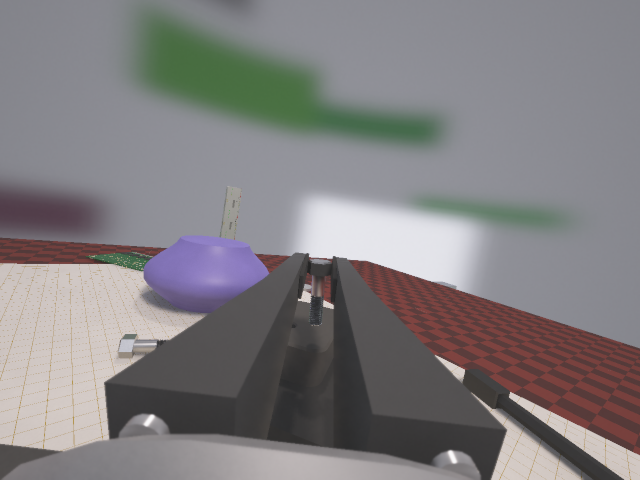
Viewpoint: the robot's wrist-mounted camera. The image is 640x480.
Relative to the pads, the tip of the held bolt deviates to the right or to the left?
right
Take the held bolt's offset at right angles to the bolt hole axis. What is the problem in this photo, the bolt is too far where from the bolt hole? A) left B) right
B
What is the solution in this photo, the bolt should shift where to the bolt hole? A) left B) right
A
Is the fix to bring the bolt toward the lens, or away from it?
Away from the lens, 21 mm.
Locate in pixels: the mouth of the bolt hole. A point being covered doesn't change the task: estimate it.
[289, 324]
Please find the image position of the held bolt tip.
[315, 323]
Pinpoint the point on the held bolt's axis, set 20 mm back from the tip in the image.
[317, 289]
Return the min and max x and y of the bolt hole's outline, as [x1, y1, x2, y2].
[283, 321, 296, 327]
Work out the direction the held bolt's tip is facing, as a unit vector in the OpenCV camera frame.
[-0.08, 0.99, 0.07]
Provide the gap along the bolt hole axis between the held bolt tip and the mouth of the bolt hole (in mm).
12
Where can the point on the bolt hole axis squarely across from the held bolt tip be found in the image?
[292, 307]
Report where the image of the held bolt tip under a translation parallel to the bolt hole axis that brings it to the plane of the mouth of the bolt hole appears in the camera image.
[311, 343]
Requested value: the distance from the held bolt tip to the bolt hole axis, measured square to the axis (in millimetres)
26
